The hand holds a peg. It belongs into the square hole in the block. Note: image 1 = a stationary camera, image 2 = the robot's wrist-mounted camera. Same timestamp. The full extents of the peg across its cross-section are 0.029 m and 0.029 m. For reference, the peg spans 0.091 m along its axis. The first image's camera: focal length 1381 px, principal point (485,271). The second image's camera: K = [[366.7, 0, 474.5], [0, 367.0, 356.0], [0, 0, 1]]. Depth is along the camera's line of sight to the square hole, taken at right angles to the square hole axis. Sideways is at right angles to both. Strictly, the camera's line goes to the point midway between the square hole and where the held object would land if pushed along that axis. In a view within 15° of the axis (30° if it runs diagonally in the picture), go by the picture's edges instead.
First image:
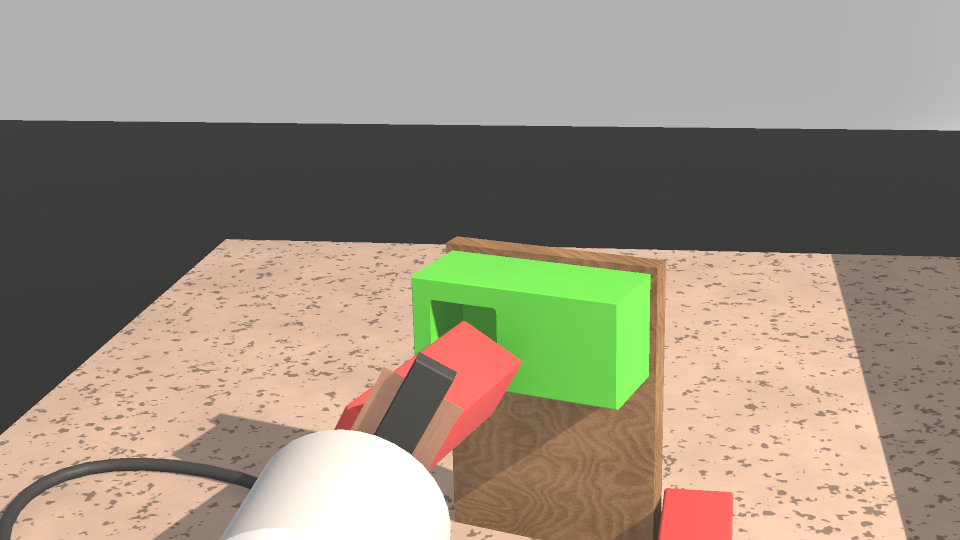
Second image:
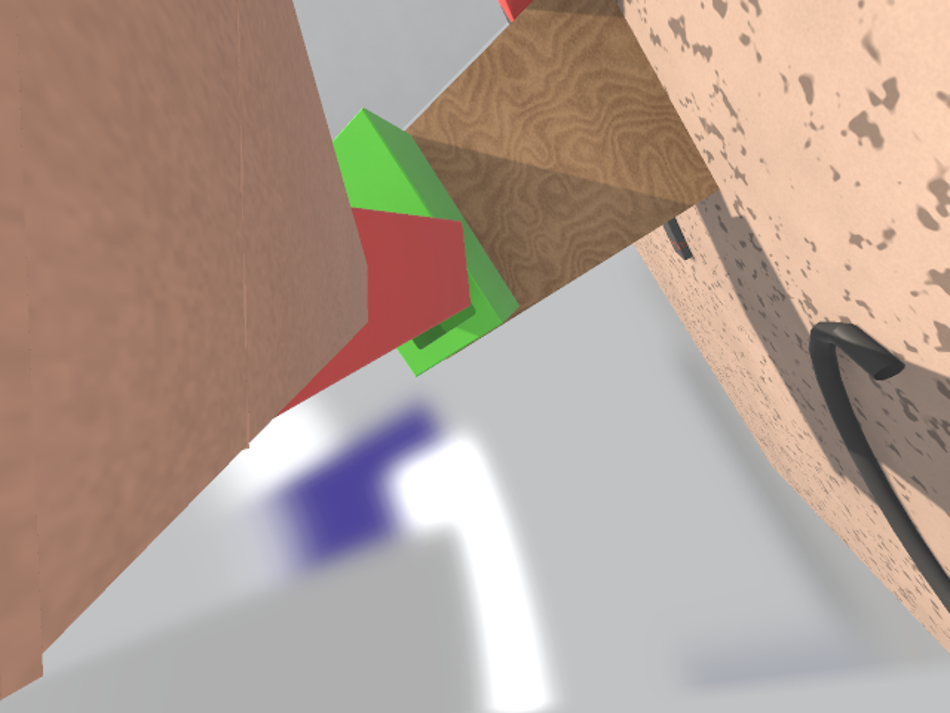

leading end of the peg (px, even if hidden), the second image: (429,268)
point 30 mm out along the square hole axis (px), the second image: (386,315)
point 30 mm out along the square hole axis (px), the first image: (428,364)
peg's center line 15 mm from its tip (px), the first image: (461,380)

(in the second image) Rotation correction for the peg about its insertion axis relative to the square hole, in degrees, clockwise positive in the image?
-29
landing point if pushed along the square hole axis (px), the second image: (433,267)

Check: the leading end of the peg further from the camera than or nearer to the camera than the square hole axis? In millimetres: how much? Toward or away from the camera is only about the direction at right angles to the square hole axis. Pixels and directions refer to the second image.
7 mm nearer
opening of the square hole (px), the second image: (426,300)
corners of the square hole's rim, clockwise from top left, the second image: (377,288), (432,244), (477,312), (419,350)
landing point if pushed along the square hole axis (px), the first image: (482,364)
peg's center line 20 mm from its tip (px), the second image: (403,273)
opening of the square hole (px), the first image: (463,338)
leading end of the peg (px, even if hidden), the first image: (478,367)
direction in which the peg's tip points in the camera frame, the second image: [0.28, -0.30, 0.91]

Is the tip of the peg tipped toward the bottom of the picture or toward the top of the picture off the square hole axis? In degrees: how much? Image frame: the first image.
0°
